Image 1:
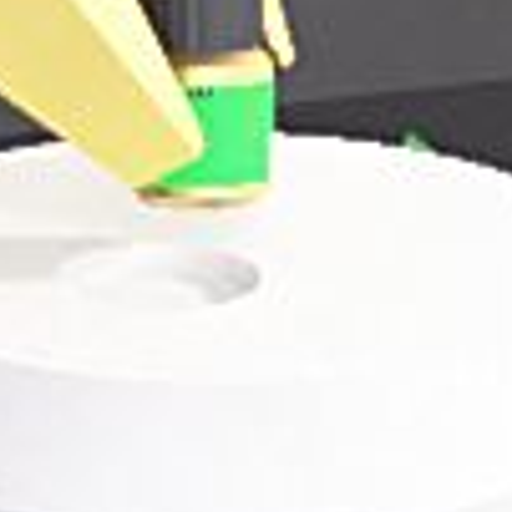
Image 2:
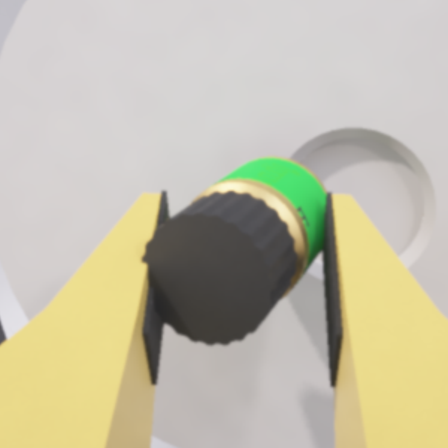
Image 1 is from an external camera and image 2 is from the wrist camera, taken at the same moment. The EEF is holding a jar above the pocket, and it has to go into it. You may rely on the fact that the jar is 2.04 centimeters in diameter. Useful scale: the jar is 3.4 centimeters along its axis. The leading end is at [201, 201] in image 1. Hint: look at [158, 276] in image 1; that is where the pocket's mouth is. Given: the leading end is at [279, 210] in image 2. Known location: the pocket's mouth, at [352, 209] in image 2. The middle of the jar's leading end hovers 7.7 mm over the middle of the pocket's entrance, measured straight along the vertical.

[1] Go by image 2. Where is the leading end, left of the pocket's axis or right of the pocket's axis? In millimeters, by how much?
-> left, 12.3 mm

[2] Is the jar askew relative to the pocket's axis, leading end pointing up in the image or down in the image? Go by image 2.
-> up

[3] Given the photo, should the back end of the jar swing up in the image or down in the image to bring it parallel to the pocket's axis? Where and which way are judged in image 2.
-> up

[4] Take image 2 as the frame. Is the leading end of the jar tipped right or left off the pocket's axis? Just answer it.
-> right

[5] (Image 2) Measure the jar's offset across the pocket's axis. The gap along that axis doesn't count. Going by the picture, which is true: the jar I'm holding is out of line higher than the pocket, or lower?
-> higher

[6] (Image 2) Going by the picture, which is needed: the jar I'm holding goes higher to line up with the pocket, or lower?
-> lower
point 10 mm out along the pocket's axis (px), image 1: [158, 209]
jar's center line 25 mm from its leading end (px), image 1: [198, 26]
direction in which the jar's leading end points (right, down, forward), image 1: [0.00, 0.96, 0.26]
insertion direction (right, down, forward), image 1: [-0.03, 0.91, 0.42]
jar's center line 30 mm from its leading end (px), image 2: [216, 270]
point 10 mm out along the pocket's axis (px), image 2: [348, 220]
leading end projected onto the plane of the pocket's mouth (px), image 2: [285, 202]
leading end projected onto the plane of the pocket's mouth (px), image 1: [201, 252]

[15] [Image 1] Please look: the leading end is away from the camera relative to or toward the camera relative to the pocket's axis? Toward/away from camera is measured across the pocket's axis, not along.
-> away

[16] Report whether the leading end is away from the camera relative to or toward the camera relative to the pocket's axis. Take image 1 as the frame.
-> away

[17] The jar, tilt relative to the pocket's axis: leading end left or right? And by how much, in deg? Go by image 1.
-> right, 1°

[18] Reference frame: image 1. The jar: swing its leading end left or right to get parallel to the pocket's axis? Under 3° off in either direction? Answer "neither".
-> neither
